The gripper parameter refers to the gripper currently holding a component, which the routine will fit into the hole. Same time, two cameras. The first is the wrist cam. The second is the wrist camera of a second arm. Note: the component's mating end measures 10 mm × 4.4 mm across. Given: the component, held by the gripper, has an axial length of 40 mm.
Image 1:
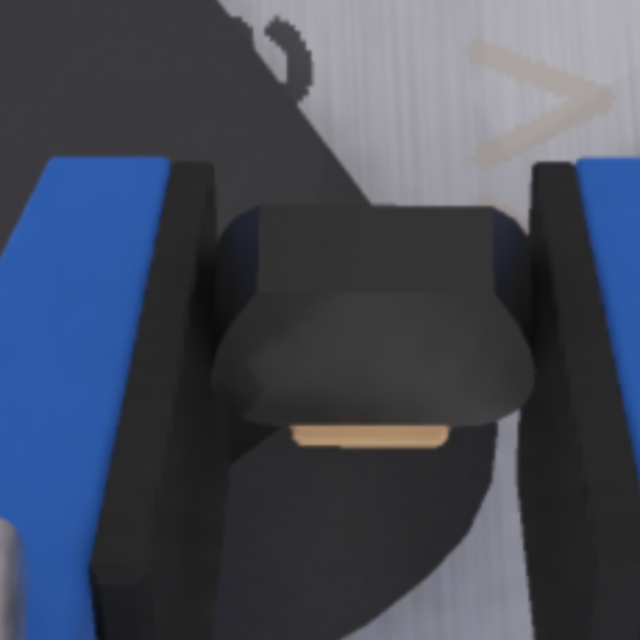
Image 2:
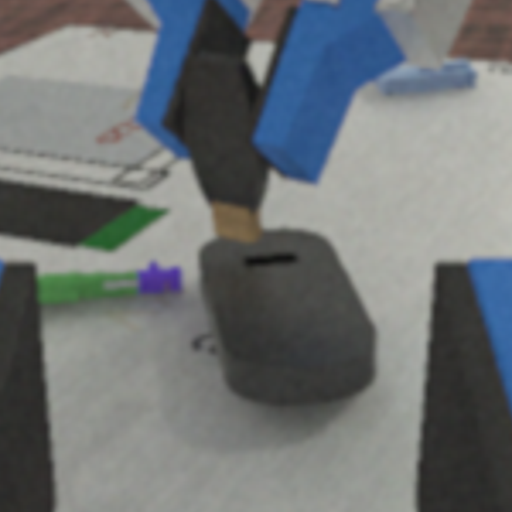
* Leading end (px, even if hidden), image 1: (370, 413)
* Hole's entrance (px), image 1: (248, 398)
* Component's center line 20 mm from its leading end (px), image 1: (372, 347)
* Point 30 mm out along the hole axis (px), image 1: (227, 383)
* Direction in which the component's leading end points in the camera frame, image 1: [-0.01, 0.36, 0.93]
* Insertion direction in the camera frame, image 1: [-0.04, 0.21, 0.98]
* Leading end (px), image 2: (238, 234)
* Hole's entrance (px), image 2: (270, 259)
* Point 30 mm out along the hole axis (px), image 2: (266, 121)
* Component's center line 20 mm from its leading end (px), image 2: (229, 150)
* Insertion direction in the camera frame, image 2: [0.04, 0.93, 0.37]
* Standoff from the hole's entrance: 3.9 mm
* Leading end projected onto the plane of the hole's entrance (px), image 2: (239, 251)
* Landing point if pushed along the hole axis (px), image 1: (368, 414)

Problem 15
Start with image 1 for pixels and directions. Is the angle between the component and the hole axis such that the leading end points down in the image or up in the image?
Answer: Down

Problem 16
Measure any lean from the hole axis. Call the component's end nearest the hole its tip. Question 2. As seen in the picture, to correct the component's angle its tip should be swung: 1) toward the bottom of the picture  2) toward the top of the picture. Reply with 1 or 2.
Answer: 2

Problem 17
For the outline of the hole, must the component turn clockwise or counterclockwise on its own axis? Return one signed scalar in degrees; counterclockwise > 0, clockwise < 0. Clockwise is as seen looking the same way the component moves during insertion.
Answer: 37.3

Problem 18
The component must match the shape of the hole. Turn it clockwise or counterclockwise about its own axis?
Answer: Counterclockwise

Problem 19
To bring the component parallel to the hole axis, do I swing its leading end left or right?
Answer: Left

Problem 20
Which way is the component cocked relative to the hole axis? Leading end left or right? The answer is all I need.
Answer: Right

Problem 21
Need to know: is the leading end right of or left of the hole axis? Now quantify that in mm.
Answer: 8.1 mm right
